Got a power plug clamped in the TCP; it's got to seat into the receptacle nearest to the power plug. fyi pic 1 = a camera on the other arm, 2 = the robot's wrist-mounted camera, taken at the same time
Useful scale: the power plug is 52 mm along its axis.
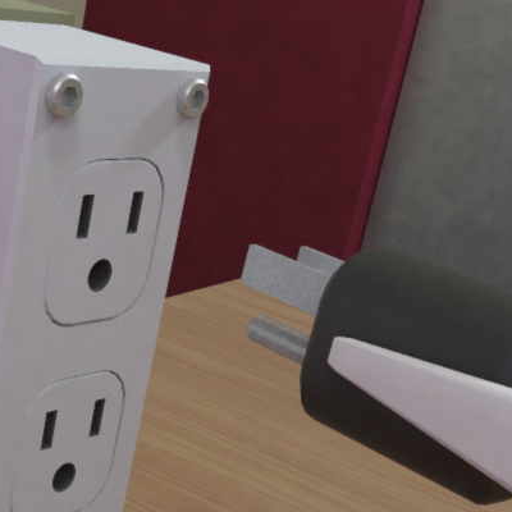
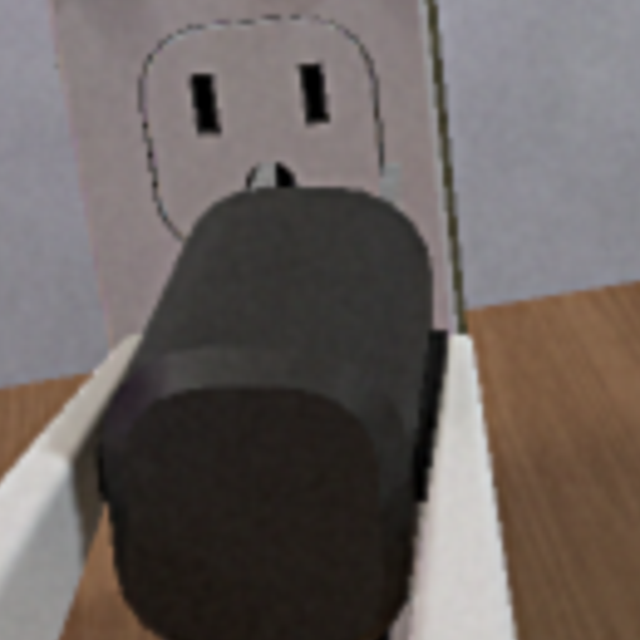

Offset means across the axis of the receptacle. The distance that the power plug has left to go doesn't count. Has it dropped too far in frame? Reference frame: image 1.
No
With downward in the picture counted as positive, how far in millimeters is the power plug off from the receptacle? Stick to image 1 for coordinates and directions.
-2.3 mm
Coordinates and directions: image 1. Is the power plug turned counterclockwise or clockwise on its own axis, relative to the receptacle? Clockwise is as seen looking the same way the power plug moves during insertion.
clockwise
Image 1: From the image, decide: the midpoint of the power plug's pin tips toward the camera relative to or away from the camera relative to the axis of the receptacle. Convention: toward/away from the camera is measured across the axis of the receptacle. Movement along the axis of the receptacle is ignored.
away
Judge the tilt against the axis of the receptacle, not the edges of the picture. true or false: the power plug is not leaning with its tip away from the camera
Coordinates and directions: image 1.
false
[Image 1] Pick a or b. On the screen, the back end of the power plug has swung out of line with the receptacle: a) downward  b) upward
a
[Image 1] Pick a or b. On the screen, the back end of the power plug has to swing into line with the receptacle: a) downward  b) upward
b
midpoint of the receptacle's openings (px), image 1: (105, 243)
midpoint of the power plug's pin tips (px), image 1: (264, 293)
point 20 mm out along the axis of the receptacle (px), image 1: (193, 279)
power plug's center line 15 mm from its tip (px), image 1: (333, 324)
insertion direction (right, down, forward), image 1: [-0.72, -0.36, 0.59]
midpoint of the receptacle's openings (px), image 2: (265, 140)
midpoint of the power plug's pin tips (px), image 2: (334, 235)
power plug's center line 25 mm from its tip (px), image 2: (303, 351)
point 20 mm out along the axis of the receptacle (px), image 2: (258, 207)
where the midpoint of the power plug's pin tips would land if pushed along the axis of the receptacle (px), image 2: (334, 135)
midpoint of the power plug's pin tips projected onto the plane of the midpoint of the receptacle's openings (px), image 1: (136, 241)
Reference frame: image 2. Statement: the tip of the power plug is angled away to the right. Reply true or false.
true
